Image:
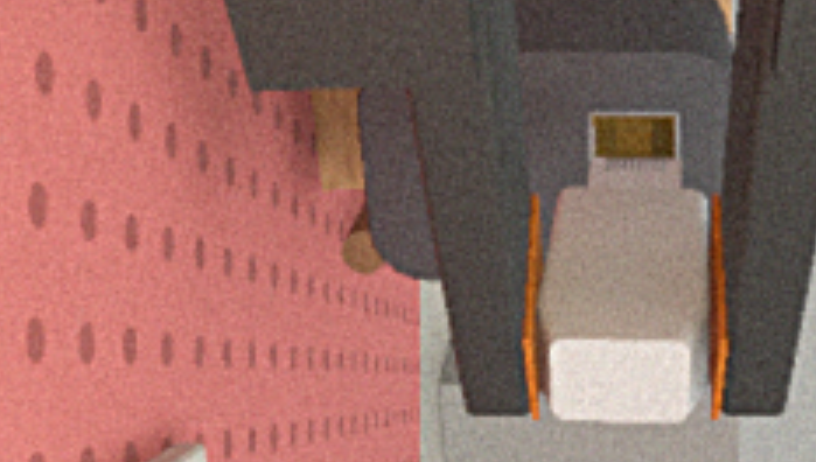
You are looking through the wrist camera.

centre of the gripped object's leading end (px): (636, 181)
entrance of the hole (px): (634, 136)
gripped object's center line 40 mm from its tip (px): (623, 340)
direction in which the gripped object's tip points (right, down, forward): [0.04, -0.57, 0.82]
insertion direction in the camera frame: [0.00, -0.57, 0.82]
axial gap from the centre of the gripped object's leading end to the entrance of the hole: 1.75 cm
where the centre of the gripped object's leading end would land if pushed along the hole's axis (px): (635, 129)
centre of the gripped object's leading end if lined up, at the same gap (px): (635, 188)

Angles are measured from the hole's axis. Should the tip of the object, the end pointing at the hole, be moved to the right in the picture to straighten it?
No

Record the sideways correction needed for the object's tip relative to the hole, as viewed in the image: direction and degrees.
Left, 2°

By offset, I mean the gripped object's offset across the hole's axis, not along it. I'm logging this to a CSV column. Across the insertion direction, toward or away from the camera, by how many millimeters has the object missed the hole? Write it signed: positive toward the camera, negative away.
1.1

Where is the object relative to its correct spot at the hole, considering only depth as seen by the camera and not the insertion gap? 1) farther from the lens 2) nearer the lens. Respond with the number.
2

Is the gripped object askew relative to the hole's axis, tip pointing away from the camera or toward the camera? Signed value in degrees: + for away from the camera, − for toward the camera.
0

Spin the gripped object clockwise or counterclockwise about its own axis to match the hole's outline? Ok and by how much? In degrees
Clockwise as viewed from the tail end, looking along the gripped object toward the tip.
0°

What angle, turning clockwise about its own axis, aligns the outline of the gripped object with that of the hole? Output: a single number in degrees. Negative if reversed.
0

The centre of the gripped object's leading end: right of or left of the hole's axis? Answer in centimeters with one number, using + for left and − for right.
-0.02
